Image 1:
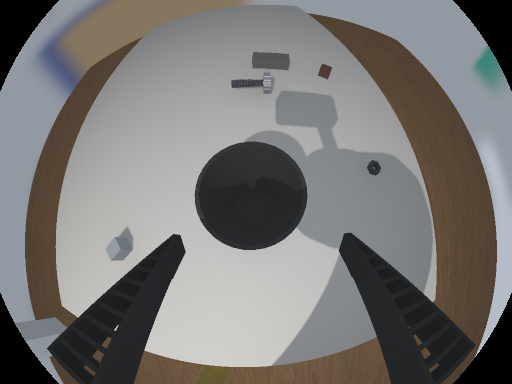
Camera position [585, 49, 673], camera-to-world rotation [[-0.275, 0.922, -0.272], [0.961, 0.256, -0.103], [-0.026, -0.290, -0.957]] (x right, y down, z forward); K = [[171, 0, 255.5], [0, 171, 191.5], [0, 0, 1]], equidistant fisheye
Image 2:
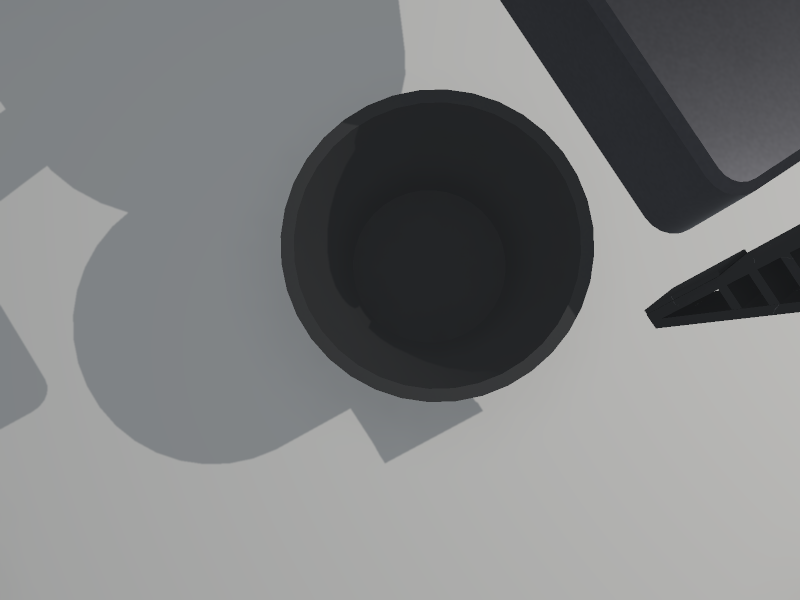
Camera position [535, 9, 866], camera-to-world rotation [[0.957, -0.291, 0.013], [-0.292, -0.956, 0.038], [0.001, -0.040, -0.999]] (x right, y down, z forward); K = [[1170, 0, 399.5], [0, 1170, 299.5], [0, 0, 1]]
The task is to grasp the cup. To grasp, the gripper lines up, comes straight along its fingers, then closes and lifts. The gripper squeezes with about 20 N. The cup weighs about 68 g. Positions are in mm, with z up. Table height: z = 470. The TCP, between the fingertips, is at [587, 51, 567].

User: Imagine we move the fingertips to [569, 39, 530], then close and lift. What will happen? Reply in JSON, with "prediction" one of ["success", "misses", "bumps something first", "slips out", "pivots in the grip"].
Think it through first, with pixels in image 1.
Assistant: Open fingertips: [196, 220] and [314, 219]
Their height above the table: 60 mm
Way in: clear.
The fingers overlap it by 35 mm from their tips.
Width at the pads: 70 mm
Once gripped, the pads press on it about 20° from head-on.
Weight: about 68 g
Center of mass: [252, 204]
The pads can hold that.
Answer: {"prediction": "success"}

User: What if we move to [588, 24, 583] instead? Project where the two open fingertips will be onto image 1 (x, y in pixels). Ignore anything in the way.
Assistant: [138, 227] and [309, 232]

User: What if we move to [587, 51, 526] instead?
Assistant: [203, 243] and [320, 242]
